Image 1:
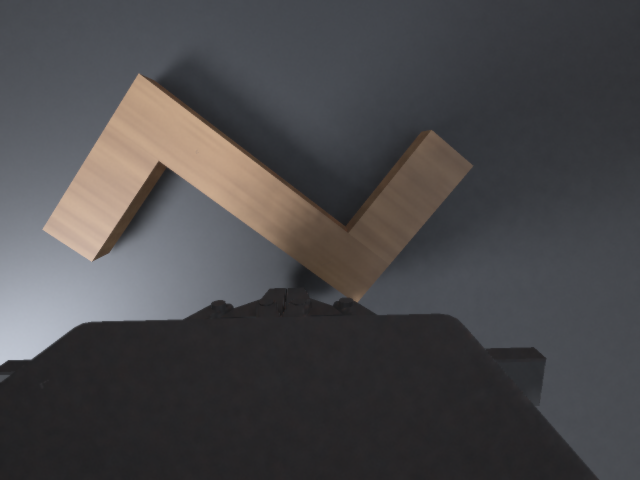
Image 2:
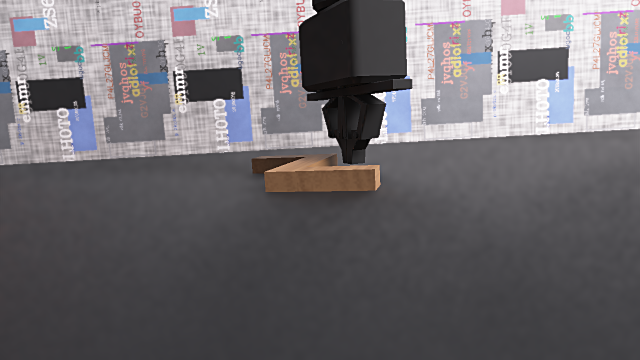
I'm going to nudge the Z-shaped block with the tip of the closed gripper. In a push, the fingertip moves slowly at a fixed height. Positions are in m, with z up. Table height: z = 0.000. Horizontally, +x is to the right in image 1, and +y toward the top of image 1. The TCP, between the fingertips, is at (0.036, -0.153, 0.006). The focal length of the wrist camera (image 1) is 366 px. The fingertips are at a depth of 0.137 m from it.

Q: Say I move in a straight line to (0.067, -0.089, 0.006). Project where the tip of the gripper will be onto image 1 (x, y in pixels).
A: (375, 123)

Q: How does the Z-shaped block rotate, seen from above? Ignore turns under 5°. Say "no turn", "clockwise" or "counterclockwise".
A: counterclockwise
